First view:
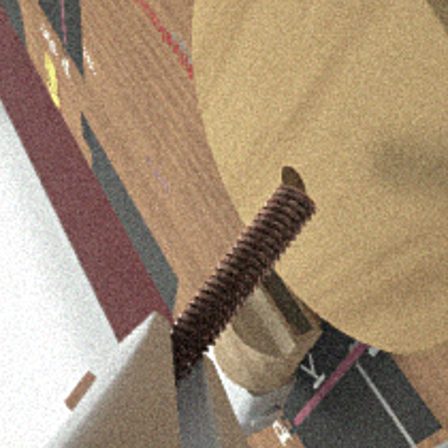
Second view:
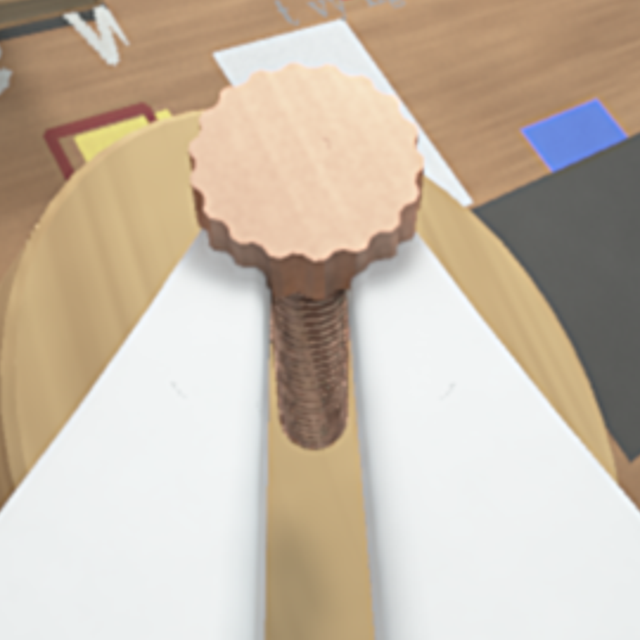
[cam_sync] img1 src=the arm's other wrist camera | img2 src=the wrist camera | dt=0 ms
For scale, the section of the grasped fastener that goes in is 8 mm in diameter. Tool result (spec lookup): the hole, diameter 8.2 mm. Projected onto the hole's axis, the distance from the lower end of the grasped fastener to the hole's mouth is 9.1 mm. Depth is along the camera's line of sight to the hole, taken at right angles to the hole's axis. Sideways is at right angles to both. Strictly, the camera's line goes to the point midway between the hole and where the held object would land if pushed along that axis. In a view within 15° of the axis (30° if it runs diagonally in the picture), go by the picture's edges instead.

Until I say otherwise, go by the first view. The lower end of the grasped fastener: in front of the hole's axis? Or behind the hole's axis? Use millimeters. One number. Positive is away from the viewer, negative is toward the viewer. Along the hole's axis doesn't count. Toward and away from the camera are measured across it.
-17

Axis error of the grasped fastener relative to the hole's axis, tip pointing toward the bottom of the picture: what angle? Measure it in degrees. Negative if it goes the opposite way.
-28

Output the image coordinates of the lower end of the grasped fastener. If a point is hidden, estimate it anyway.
x=298, y=198

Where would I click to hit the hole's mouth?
x=293, y=185

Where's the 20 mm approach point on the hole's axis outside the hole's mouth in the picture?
x=205, y=220

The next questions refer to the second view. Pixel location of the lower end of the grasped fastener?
x=313, y=416

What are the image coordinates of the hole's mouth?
x=274, y=313

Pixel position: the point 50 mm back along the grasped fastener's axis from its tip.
x=305, y=161

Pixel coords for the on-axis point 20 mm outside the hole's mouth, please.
x=349, y=238

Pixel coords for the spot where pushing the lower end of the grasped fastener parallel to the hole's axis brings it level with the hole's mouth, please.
x=277, y=445

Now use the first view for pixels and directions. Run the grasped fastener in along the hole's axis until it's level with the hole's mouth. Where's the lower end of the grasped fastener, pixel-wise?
x=342, y=179
